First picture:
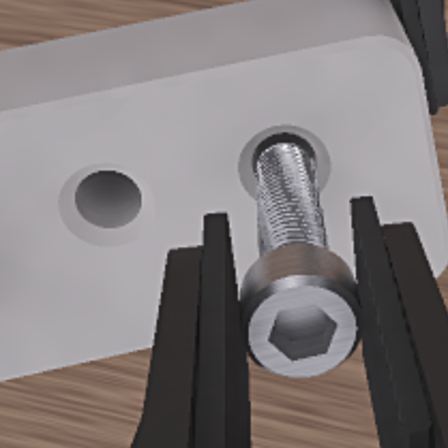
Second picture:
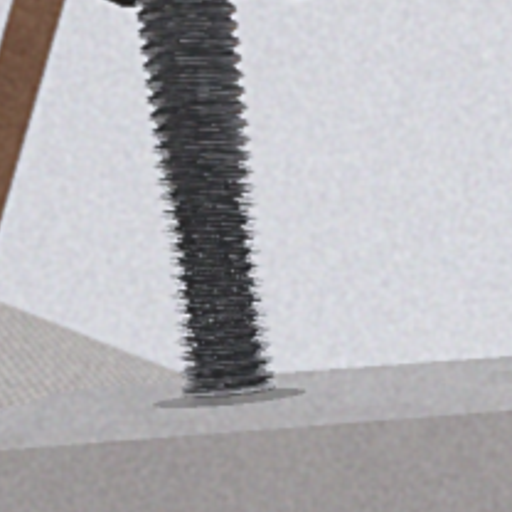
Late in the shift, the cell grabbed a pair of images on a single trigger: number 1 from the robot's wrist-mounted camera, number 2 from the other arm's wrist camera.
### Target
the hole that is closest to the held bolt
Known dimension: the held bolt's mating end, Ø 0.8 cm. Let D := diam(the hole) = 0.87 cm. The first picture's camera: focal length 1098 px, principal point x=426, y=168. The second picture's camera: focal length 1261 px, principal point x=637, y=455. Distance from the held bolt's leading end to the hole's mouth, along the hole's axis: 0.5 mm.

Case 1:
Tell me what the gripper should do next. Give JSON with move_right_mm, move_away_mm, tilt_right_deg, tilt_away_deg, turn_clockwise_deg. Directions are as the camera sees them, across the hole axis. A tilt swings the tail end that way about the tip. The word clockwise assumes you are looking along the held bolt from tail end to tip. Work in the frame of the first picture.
{"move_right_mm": 0.0, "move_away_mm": 0.0, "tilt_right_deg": 0, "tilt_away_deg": 0, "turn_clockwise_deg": 0}
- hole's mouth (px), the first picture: x=284, y=167
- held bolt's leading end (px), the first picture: x=285, y=169
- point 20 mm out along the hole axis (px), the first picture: x=292, y=237
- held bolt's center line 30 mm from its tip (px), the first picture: x=297, y=282
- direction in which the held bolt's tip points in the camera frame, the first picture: [-0.16, -0.41, 0.90]
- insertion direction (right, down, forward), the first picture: [-0.16, -0.41, 0.90]
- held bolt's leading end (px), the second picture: x=230, y=392
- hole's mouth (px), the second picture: x=230, y=397
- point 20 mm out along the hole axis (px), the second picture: x=203, y=153
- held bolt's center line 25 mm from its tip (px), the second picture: x=195, y=83
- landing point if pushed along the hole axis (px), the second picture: x=230, y=397
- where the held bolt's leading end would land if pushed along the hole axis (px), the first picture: x=284, y=167
